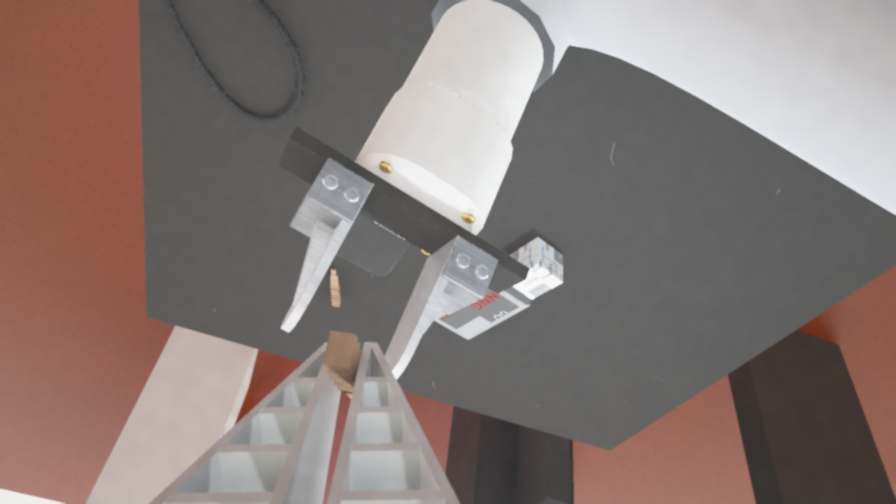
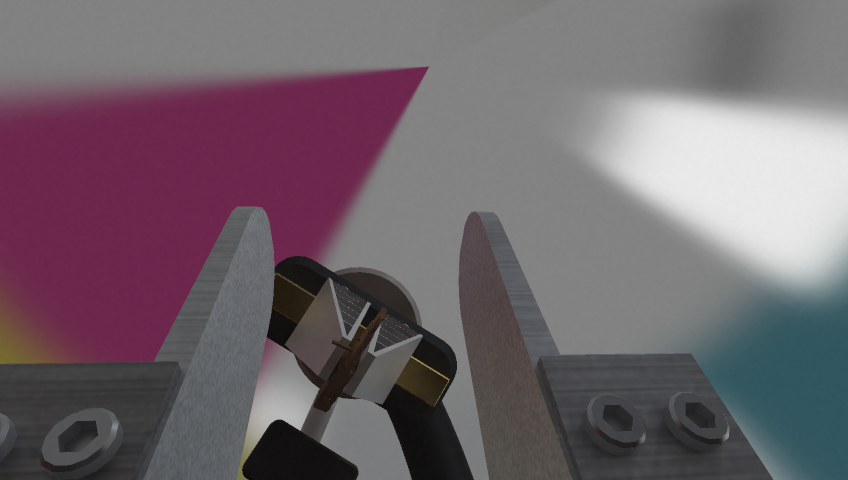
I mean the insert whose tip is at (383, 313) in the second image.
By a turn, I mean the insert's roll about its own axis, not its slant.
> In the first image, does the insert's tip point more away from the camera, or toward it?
away

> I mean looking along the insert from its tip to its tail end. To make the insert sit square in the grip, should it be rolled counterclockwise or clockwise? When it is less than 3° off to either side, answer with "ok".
clockwise
